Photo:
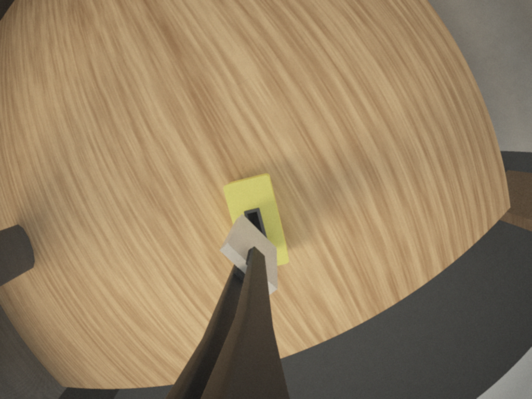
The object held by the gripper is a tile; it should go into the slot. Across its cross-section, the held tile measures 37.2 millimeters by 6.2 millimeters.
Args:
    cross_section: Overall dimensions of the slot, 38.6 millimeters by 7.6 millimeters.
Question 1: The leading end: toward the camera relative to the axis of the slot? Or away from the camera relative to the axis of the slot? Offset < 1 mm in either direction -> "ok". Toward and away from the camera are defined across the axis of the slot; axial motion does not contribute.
toward

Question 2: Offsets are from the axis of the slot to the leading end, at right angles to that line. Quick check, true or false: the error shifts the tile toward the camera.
True

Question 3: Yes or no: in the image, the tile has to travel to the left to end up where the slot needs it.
No

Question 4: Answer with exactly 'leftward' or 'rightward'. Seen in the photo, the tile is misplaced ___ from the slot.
leftward

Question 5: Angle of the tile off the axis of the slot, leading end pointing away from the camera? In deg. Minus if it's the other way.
-2

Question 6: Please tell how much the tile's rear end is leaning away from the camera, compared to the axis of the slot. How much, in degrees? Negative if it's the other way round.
2

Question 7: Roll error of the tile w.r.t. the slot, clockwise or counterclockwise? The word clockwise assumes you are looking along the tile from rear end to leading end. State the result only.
counterclockwise

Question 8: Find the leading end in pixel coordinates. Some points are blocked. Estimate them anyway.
(256, 233)

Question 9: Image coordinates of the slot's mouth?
(258, 236)

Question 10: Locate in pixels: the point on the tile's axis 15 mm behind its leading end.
(255, 241)

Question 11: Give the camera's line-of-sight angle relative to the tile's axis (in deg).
21

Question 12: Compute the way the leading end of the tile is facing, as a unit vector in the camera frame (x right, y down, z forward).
[0.03, -0.20, 0.98]

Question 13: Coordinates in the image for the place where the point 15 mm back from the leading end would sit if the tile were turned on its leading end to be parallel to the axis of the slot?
(255, 240)

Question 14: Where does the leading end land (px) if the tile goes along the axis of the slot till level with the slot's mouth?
(257, 232)
